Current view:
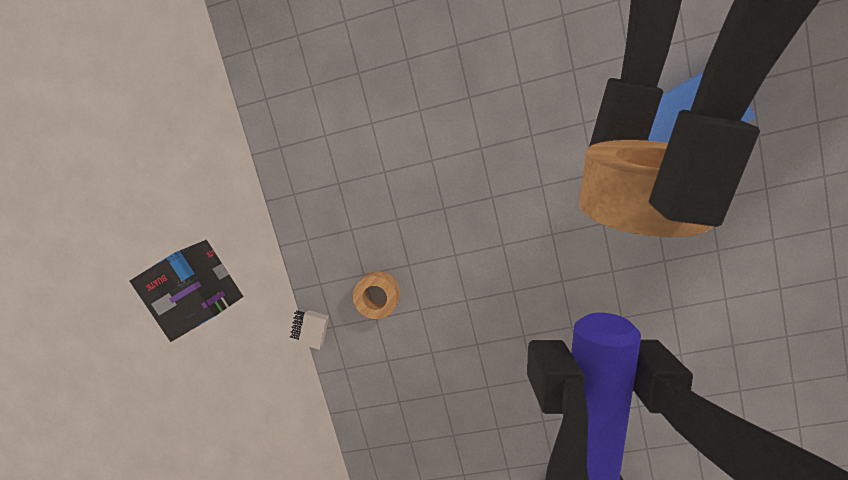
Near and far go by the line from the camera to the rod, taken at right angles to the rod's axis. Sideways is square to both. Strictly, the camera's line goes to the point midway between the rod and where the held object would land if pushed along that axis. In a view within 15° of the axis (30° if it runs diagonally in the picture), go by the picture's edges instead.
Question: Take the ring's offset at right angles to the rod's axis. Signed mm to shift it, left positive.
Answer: 4.7 mm
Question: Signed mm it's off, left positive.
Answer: -4.7 mm
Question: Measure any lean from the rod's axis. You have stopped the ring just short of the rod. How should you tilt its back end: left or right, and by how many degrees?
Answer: Left, 2°
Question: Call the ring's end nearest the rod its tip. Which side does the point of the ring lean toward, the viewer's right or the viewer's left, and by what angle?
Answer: The viewer's left, 2°
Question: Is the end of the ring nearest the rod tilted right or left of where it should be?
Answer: left
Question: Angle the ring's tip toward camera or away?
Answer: toward
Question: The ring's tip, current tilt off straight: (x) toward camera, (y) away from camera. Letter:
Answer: y
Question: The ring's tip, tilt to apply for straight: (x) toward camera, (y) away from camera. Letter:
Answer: x
